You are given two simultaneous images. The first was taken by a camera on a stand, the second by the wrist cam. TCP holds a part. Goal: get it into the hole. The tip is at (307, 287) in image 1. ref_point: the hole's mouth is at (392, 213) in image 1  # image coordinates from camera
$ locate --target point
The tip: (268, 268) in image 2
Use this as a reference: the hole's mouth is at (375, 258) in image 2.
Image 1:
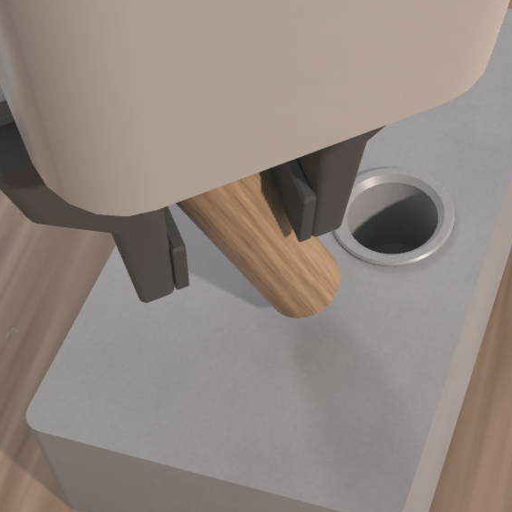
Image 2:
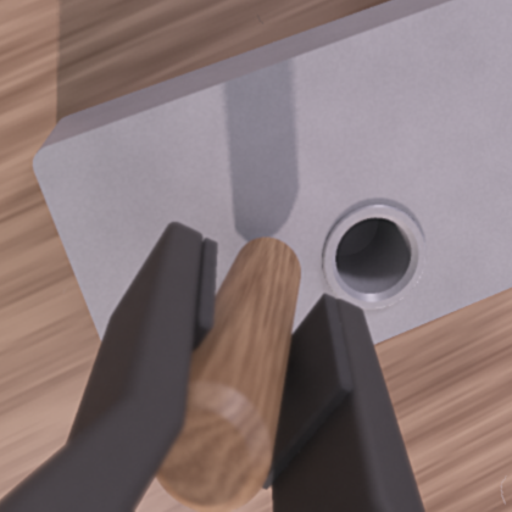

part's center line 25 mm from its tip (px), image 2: (252, 314)
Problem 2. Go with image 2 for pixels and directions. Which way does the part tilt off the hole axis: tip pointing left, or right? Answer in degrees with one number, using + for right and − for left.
17
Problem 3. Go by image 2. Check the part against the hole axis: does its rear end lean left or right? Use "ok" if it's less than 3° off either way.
left
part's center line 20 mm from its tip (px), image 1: (265, 238)
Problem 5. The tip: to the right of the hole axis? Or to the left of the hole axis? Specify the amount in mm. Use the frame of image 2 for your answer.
left, 24.9 mm
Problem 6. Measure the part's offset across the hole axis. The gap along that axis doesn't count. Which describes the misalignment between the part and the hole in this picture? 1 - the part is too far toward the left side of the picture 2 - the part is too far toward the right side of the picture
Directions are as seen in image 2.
1
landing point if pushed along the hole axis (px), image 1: (309, 298)
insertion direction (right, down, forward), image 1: [-0.01, 0.61, 0.79]
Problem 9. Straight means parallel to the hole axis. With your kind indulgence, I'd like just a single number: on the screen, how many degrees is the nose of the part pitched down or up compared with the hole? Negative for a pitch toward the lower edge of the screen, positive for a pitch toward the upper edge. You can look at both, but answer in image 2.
-8°
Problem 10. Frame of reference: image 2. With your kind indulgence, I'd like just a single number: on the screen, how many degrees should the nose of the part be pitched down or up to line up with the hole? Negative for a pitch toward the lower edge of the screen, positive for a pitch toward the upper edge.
+8°
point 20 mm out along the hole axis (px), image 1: (390, 144)
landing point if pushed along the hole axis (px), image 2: (265, 260)
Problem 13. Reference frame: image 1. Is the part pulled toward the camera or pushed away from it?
pulled
